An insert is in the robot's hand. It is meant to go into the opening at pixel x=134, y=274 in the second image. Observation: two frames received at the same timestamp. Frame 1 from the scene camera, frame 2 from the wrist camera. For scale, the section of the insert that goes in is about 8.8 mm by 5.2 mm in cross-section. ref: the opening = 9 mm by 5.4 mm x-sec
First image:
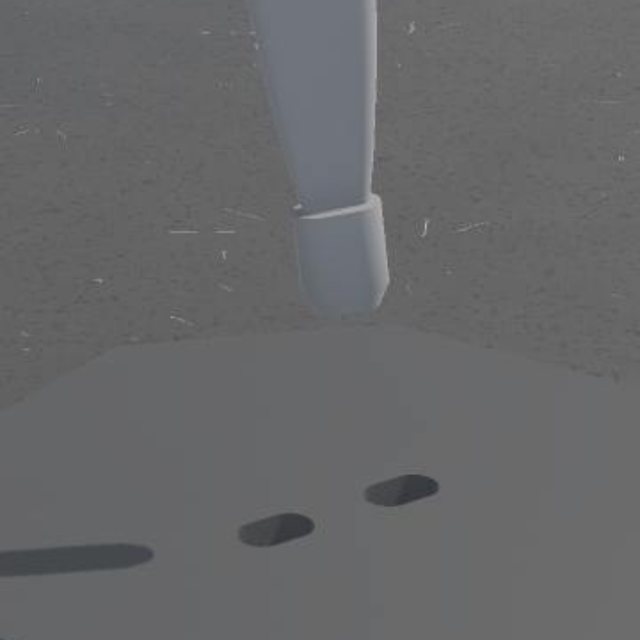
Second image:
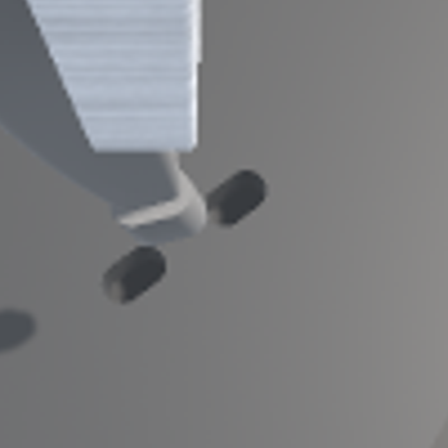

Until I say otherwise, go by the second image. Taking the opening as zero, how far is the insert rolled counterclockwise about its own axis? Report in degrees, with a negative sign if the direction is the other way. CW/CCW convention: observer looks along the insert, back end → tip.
-25.1

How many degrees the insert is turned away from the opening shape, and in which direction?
25.1° clockwise

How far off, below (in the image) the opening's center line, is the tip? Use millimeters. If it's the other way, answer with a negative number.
1

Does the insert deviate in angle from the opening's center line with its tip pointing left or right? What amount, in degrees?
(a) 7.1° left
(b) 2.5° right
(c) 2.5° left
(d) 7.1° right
d
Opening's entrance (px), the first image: [275, 529]
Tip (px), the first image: [347, 307]
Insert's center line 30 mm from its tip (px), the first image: [314, 19]
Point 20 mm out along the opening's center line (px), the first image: [277, 362]
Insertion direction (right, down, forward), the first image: [0.07, 0.89, 0.45]
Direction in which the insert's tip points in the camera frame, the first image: [0.19, 0.88, 0.43]
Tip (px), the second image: [172, 224]
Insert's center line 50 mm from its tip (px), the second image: [37, 56]
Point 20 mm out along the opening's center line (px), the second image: [115, 234]
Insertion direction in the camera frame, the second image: [-0.02, 0.20, 0.98]
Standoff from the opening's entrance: 27 mm
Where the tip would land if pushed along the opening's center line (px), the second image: [188, 279]
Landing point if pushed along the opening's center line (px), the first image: [341, 536]

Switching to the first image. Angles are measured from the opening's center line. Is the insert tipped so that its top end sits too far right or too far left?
left

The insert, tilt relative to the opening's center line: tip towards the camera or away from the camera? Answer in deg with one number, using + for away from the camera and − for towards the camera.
0.0
